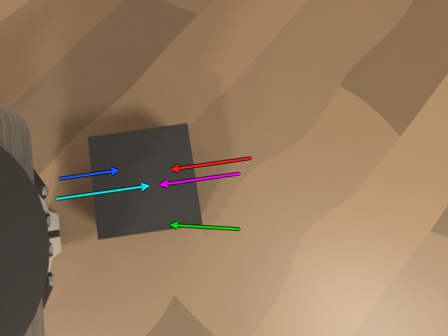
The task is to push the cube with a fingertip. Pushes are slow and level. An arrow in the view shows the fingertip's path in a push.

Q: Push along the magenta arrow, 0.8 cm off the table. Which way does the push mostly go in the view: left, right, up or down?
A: left

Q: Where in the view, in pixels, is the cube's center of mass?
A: [147, 183]

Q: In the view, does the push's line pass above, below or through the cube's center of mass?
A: Through it

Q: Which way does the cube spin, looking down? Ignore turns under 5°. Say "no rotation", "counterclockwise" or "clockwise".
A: no rotation
